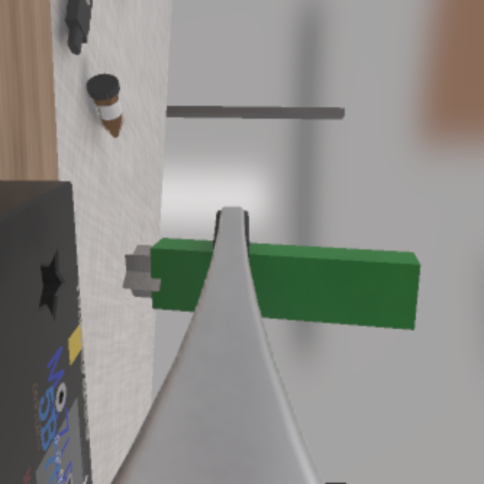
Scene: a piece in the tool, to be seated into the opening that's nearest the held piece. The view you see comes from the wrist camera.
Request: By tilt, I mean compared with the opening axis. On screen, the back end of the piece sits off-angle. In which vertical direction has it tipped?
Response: Down

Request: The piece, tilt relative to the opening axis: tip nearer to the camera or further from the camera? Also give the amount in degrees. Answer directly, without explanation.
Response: further, 9 degrees

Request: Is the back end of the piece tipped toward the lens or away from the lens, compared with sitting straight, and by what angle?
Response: Toward the lens, 9°

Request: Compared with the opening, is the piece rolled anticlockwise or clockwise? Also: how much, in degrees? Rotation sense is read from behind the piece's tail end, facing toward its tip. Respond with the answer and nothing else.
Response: 0 degrees
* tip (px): [131, 270]
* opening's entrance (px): [51, 285]
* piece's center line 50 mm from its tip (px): [300, 282]
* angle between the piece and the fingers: 80 degrees
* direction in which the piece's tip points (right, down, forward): [-0.99, -0.05, 0.16]

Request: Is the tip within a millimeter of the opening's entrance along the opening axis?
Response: no
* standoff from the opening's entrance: 23.7 mm
